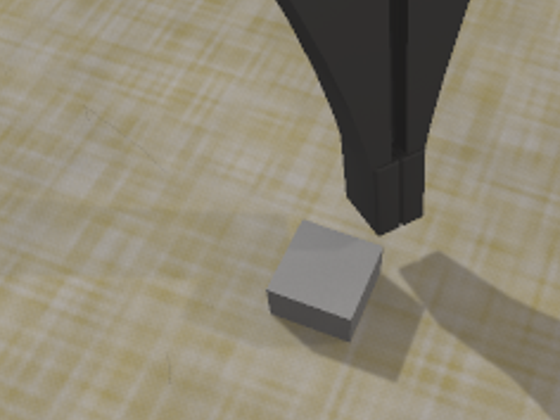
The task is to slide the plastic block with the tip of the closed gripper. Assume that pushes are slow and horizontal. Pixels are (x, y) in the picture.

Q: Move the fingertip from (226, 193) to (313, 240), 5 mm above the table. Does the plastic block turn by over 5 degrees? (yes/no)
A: yes
